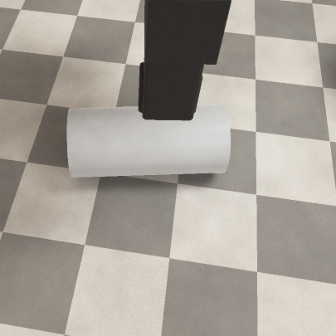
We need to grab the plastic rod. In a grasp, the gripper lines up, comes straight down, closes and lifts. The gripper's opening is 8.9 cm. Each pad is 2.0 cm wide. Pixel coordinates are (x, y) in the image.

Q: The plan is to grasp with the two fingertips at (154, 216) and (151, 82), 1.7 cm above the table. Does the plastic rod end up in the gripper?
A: Yes
